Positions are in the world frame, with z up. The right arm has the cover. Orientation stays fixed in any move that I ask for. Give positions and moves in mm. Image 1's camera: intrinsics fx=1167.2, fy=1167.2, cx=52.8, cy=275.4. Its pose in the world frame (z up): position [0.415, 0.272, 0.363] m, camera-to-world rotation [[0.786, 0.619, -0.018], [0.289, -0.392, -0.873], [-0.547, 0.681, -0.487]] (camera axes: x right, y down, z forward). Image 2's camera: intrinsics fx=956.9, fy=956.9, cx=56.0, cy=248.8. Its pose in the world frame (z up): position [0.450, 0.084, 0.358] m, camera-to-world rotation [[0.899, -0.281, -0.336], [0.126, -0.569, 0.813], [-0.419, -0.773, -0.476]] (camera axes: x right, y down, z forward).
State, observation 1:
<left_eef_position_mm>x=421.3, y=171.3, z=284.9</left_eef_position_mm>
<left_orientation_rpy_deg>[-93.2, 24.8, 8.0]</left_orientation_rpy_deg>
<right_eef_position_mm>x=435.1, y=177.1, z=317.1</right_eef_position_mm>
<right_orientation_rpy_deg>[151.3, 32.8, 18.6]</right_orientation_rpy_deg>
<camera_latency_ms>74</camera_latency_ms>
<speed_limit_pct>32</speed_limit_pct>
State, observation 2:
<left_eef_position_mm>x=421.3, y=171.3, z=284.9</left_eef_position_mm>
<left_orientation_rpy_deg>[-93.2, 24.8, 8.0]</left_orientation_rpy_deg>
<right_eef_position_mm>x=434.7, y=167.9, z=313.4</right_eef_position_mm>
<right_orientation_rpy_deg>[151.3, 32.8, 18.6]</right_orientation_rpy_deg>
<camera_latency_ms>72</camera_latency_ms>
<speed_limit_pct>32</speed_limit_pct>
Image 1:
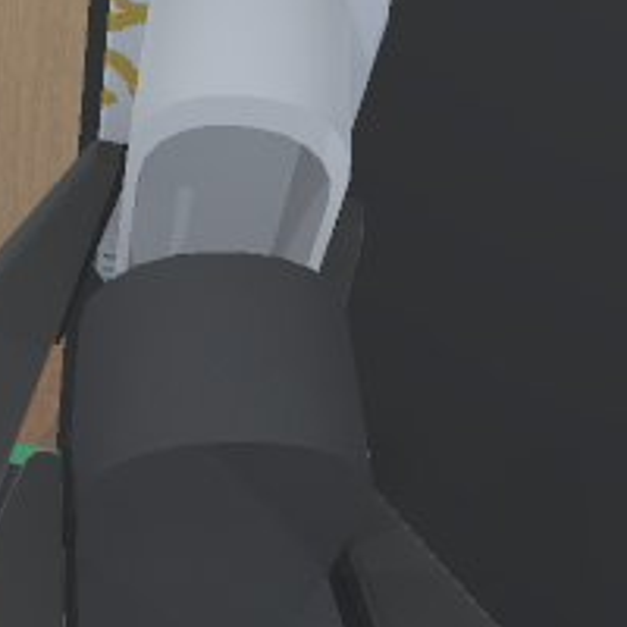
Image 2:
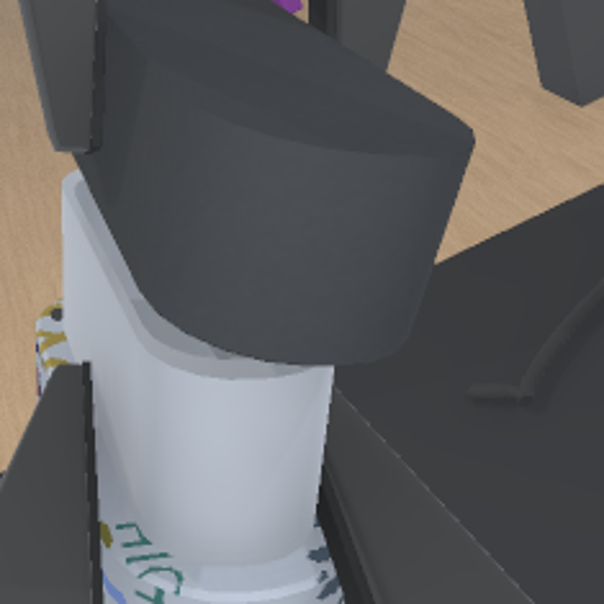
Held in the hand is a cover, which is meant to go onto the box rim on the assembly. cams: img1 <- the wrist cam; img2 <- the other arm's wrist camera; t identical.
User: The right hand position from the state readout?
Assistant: x=434.7, y=167.9, z=313.4
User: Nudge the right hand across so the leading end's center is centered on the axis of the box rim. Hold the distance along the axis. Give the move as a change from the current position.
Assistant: x=-2.5, y=8.3, z=-0.6
